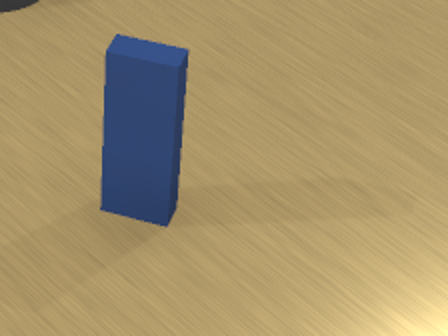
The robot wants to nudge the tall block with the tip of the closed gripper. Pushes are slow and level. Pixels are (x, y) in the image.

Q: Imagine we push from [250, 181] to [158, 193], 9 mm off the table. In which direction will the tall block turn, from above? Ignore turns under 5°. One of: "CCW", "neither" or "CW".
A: CW
